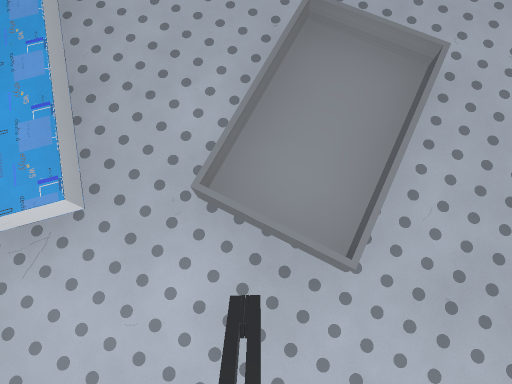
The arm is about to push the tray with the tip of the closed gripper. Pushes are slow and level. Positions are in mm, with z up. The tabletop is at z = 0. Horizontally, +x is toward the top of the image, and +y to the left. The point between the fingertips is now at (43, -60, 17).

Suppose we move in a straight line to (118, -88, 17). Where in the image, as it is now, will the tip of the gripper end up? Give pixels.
(291, 174)

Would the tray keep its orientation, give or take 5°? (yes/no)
yes
